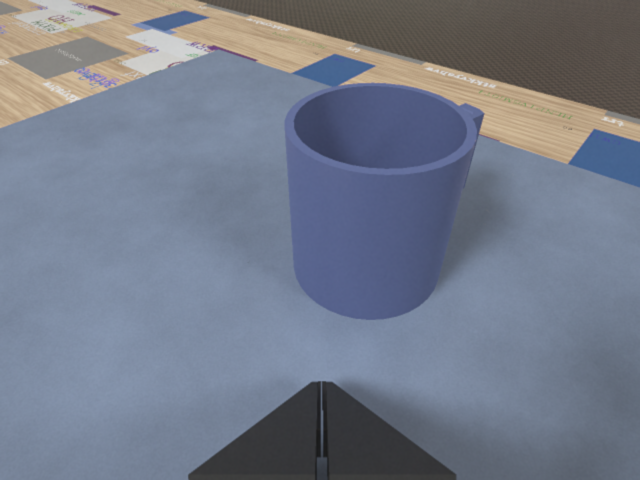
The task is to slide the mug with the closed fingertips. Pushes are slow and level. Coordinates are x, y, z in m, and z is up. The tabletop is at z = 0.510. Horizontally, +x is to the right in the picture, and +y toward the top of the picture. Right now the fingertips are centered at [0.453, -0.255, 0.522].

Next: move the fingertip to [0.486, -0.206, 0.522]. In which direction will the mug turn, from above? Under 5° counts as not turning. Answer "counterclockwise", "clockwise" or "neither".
counterclockwise

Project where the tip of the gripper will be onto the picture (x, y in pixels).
[396, 286]

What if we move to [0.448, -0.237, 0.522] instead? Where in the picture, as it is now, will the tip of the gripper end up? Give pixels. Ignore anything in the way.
[309, 347]
